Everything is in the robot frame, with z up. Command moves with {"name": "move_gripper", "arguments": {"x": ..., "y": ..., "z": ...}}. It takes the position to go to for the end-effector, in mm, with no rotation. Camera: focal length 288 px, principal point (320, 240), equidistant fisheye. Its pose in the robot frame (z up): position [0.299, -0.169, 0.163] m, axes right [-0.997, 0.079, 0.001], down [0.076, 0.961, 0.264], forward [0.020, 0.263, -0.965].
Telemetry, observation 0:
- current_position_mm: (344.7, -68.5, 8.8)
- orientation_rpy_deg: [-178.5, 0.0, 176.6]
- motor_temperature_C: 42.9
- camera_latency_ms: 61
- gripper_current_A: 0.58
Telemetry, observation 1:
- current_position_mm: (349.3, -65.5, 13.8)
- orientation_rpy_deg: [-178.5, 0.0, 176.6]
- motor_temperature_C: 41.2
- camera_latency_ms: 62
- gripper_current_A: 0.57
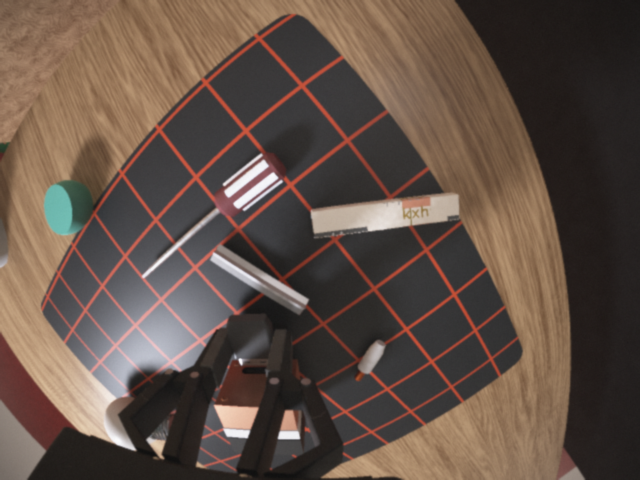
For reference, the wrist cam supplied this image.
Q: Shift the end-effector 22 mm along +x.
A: {"name": "move_gripper", "arguments": {"x": 371.3, "y": -65.5, "z": 13.8}}
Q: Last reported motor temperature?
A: 41.2 C
